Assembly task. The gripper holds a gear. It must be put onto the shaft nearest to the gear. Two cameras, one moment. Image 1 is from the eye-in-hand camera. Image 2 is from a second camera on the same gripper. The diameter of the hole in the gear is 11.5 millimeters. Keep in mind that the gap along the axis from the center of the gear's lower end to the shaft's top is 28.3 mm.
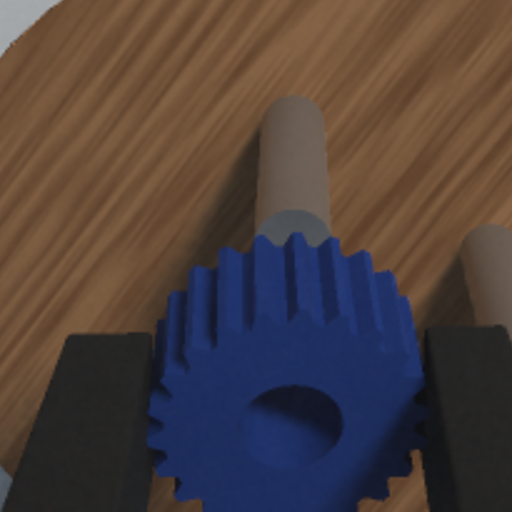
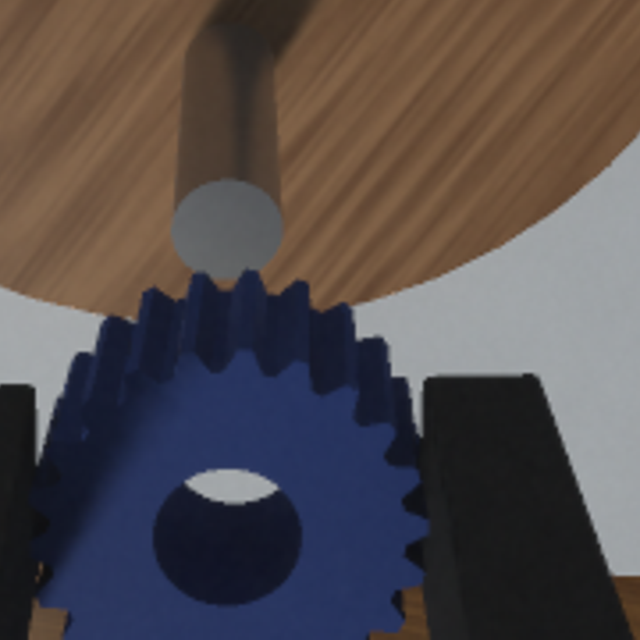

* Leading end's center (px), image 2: (235, 441)
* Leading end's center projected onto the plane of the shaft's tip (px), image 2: (235, 263)

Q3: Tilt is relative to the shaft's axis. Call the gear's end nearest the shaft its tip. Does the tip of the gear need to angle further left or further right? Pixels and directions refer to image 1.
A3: Further right

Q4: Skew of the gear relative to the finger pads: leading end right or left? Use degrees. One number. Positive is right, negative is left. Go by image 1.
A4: -2

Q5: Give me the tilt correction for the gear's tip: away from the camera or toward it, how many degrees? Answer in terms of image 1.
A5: Away from the camera, 5°

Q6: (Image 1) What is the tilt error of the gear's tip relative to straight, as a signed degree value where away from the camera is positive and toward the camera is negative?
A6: -5°
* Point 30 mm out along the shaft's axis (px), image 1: (292, 377)
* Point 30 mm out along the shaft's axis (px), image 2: (225, 415)
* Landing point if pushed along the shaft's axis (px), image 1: (287, 221)
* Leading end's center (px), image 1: (286, 341)
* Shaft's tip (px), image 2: (227, 230)

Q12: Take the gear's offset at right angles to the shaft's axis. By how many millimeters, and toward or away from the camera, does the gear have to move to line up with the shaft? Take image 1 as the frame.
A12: 3.8 mm away from the camera.

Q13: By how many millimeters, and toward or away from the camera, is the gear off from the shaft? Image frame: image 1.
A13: 3.8 mm toward the camera.
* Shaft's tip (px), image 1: (292, 244)

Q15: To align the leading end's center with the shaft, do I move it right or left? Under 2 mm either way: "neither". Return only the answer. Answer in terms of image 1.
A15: neither
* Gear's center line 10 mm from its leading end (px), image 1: (289, 402)
